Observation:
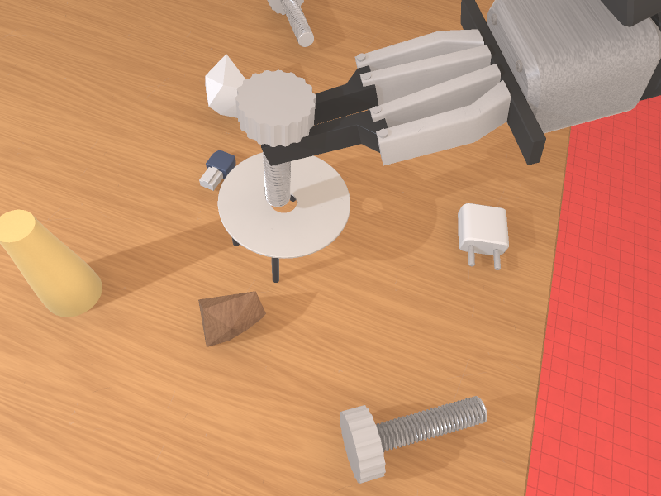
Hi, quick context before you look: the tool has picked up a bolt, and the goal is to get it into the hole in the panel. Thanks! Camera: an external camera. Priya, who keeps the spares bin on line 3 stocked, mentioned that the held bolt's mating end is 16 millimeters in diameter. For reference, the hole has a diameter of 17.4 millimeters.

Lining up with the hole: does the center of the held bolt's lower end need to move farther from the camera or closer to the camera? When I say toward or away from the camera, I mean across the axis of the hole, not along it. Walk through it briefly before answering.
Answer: Tip at [277, 197], hole at [283, 201]
Gap along the axis ≈ 10.4 mm
Pushed straight in, it lands at [277, 206]
Its miss has a component of 5.0 px closer to the camera
Scale that way ≈ 1.26 px/mm
Offset = 5.0 / 1.26 = 4.0 mm
=> Farther
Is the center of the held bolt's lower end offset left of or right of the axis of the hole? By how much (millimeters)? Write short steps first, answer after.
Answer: Tip at [277, 197], hole at [283, 201]
Gap along the axis ≈ 10.4 mm
Pushed straight in, it lands at [277, 206]
Its miss has a component of 5.8 px left
Scale that way ≈ 1.54 px/mm
Offset = 5.8 / 1.54 = 3.8 mm
=> 3.8 mm left
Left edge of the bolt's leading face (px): [266, 197]
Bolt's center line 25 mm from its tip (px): [277, 172]
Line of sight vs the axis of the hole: 36°
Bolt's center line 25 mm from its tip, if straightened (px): [277, 171]
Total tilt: 0°
